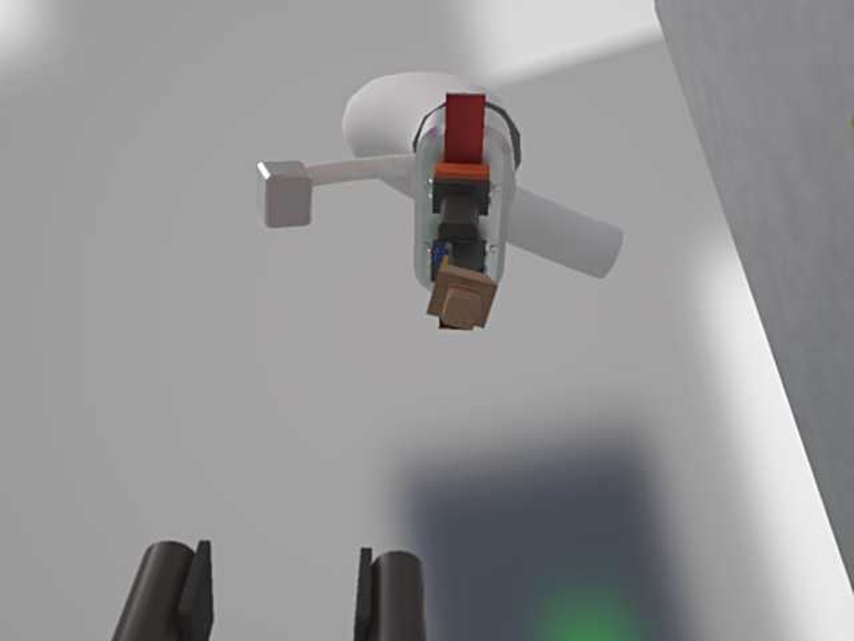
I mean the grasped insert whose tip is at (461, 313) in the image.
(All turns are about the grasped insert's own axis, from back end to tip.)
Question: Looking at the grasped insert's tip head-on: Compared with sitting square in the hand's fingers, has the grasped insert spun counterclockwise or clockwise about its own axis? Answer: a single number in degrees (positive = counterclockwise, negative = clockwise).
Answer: -13.1
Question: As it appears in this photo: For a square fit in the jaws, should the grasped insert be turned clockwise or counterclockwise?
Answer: Counterclockwise
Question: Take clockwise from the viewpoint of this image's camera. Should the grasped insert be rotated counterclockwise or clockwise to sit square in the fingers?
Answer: Counterclockwise
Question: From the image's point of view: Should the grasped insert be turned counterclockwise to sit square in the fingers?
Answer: Yes
